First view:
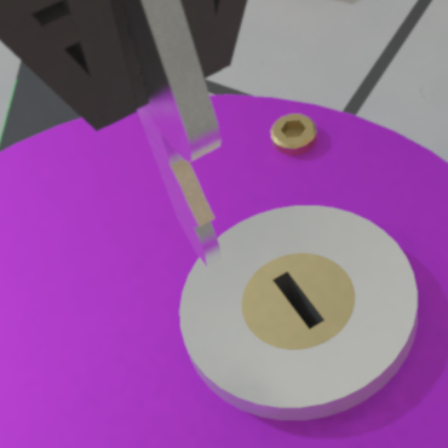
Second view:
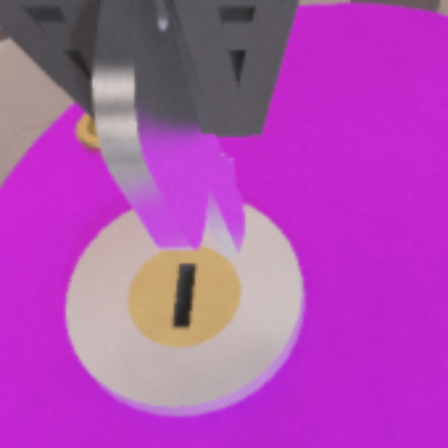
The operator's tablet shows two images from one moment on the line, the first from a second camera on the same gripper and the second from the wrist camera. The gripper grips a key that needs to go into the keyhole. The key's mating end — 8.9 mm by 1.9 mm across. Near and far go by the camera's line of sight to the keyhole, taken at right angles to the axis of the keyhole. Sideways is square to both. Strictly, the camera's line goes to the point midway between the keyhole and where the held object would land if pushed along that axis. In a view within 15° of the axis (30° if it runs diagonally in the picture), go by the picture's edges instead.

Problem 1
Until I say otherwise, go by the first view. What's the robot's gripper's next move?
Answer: Tilt the key's top 6.0° toward the viewer, pivoting on its tip. Shift the key 9.1 mm to the right and 3.2 mm away from the viewer. Then push it straight in.
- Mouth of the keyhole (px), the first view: (298, 300)
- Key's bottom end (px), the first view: (209, 256)
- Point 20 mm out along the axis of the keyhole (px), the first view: (279, 207)
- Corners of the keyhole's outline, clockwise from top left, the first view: (272, 280), (287, 271), (325, 320), (309, 329)
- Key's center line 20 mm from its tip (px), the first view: (163, 129)
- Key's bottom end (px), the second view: (236, 227)
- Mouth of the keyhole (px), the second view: (184, 295)
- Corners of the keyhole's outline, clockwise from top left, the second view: (179, 263), (196, 263), (190, 327), (171, 327)
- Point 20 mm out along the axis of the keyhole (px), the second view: (151, 222)
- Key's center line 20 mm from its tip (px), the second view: (205, 152)
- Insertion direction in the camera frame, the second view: [0.00, 0.45, 0.90]
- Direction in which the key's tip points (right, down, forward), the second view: [0.00, 0.35, 0.94]
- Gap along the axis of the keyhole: 18.4 mm
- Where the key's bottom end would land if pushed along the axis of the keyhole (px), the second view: (257, 294)
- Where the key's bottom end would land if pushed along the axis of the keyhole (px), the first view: (234, 338)

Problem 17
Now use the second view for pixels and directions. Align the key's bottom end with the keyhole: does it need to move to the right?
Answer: No
